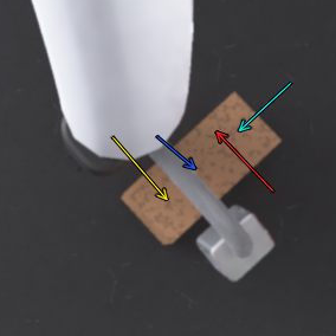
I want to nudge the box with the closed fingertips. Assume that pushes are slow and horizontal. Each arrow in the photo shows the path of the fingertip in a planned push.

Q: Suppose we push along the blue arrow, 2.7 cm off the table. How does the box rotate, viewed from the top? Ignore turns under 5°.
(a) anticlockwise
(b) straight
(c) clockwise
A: b
